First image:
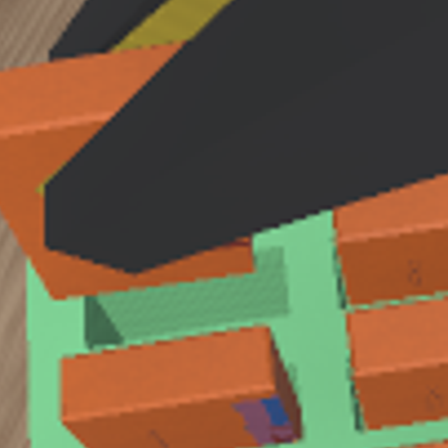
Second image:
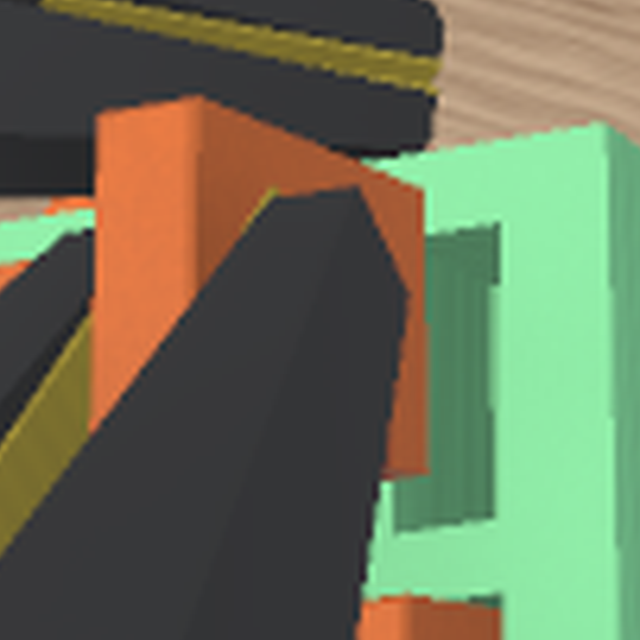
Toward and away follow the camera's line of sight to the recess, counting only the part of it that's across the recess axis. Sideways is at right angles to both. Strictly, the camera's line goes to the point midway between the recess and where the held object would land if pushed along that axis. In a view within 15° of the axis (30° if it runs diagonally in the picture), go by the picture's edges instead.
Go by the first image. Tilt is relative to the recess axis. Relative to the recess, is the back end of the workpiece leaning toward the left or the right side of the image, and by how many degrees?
Toward the right side, 3 degrees

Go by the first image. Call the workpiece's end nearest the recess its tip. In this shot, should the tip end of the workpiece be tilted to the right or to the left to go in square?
It should be tilted to the right.

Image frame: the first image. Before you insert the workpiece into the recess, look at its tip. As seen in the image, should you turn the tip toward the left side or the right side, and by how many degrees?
The right side, 3 degrees

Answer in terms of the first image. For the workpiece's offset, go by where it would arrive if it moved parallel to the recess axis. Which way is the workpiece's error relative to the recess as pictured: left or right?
Left

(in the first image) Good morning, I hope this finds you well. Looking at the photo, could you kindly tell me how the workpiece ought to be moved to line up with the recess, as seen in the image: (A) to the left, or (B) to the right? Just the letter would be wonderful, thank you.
B

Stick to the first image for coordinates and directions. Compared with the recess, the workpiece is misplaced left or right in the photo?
Left
